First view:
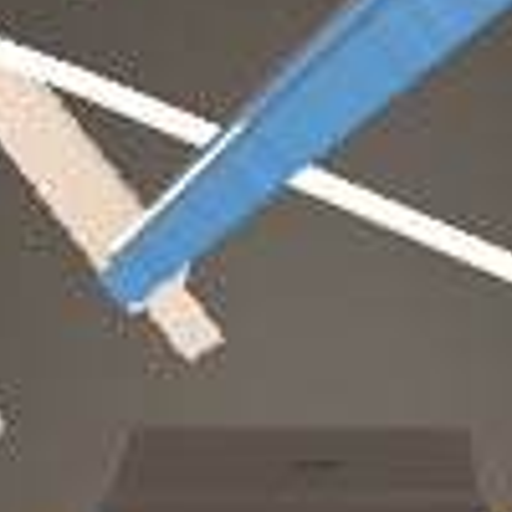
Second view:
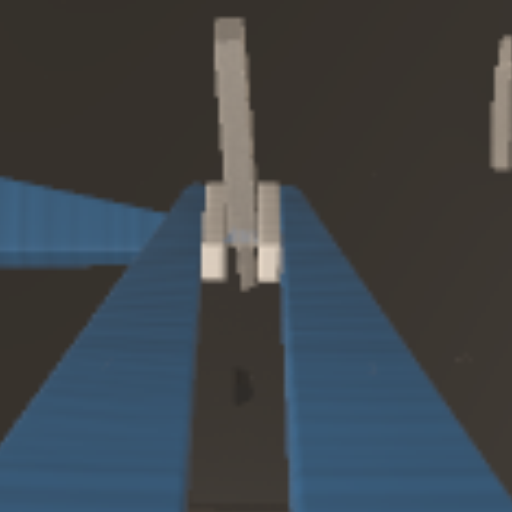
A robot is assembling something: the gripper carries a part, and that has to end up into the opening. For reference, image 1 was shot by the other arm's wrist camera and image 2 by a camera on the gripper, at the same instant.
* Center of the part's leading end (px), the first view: x=206, y=346
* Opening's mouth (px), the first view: x=316, y=463
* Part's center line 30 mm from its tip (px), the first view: x=2, y=86
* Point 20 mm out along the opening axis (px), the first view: x=312, y=255
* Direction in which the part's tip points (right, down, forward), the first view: [0.57, 0.74, 0.36]
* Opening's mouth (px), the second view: x=243, y=386
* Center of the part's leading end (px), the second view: x=248, y=279
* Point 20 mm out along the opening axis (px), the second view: x=244, y=336
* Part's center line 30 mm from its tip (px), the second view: x=230, y=53
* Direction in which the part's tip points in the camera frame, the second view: [0.04, 0.88, 0.48]
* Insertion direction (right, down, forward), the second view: [-0.05, 0.46, 0.89]
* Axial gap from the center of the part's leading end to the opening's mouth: 11 mm
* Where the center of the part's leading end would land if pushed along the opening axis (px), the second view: x=247, y=311
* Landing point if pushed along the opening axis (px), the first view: x=210, y=462
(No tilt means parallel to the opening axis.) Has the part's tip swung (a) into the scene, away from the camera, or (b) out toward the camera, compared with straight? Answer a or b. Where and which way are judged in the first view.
a
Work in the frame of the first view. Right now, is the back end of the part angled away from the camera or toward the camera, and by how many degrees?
Toward the camera, 3 degrees
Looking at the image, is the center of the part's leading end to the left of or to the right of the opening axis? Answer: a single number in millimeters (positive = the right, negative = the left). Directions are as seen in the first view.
-10
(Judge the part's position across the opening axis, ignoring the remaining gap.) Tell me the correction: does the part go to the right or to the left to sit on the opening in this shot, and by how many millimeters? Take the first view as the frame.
To the right, 10 millimeters
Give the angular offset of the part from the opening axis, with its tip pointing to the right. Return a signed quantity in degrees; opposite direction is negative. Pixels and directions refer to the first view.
34
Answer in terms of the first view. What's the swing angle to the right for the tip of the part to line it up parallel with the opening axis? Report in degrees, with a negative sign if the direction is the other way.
-34
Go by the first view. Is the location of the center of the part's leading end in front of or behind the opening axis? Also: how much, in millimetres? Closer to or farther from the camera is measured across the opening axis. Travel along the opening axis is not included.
Behind, 1 mm
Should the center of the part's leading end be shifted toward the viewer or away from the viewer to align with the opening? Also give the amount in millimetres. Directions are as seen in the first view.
Toward, 1 mm
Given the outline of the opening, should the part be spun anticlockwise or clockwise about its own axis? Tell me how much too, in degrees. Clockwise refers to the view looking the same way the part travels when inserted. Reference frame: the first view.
Can't tell exactly from this view: somewhere between 23° clockwise and 8° anticlockwise. I'd look again from closer, or from another side.
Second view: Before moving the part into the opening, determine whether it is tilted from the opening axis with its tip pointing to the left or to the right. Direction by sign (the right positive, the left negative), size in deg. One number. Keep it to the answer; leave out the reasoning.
5
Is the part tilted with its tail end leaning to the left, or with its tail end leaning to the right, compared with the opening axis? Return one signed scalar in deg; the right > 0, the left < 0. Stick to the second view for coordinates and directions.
-5
